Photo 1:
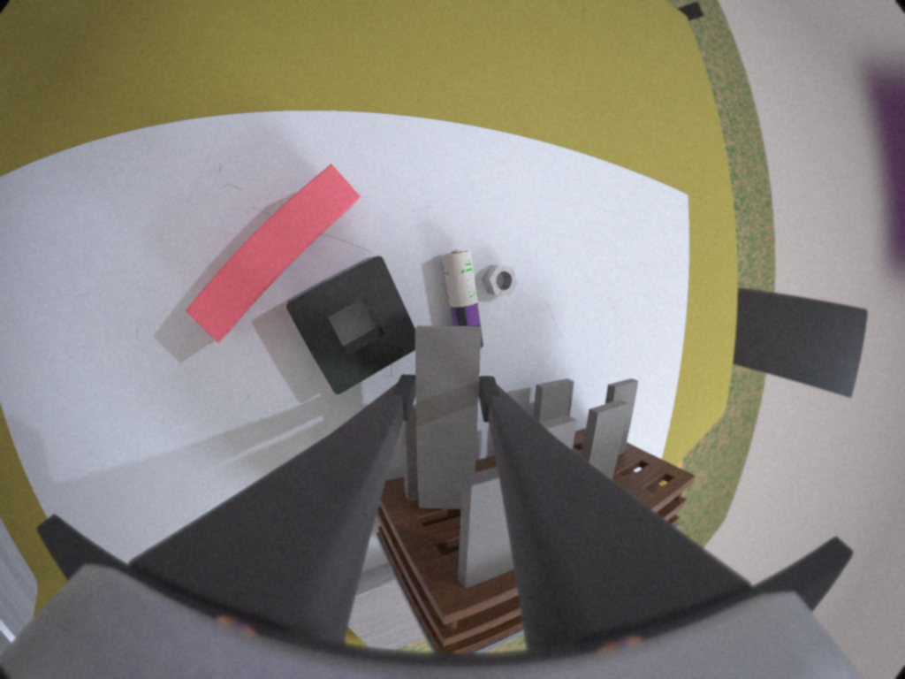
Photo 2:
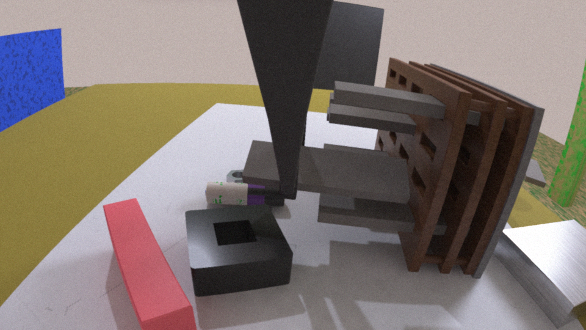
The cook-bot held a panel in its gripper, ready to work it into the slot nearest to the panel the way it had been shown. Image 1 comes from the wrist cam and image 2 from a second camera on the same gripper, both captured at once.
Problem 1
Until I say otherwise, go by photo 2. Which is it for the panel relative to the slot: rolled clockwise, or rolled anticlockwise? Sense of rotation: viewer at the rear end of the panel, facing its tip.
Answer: Clockwise

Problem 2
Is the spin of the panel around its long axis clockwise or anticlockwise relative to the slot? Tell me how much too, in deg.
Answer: 26° clockwise
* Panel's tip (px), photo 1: (445, 505)
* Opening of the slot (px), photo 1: (445, 514)
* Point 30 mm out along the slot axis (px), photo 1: (446, 464)
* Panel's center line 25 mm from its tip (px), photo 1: (446, 462)
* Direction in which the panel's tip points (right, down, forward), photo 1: [-0.02, 0.98, 0.20]
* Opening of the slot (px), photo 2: (417, 182)
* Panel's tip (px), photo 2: (406, 180)
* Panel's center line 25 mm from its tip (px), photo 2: (361, 175)
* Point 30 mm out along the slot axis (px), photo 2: (364, 175)
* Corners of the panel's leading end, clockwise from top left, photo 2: (406, 159), (410, 196), (406, 203), (403, 166)
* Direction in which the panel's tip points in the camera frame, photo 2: [0.99, 0.12, -0.06]
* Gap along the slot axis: 6.4 mm
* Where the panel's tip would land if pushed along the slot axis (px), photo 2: (417, 182)
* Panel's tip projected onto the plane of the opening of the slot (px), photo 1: (445, 514)

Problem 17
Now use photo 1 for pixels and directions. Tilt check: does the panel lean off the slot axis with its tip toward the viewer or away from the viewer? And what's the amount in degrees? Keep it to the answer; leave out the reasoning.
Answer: 0°
